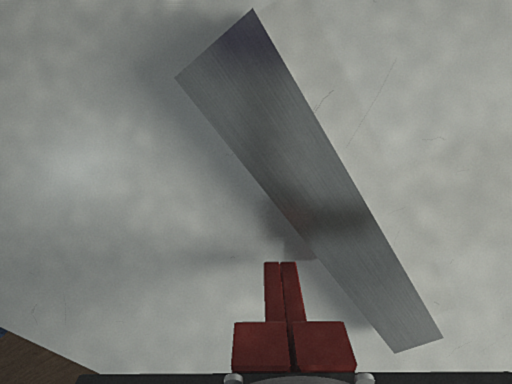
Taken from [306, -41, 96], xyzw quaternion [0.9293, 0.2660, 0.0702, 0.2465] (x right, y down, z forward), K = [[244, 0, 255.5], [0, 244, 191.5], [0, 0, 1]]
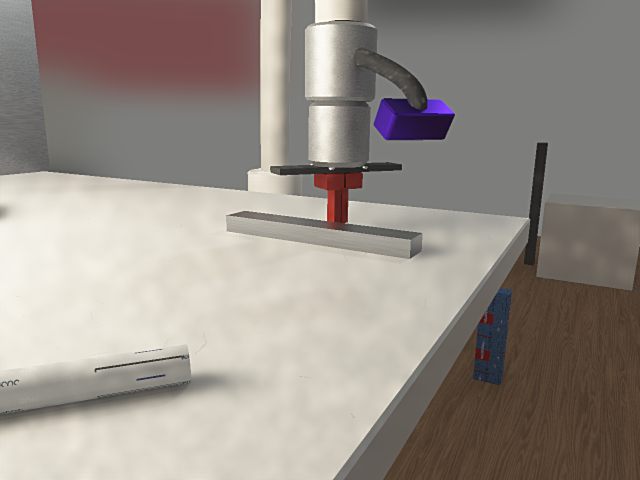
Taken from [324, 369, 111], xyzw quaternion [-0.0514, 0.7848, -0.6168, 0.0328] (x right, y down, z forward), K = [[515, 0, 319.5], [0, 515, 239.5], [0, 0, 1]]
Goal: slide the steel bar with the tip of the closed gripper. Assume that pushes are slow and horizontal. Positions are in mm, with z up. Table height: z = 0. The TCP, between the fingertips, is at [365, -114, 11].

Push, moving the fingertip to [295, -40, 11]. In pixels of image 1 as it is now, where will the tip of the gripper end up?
[227, 27]

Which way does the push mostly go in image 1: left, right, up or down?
up

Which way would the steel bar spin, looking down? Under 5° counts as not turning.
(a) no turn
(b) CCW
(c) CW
c
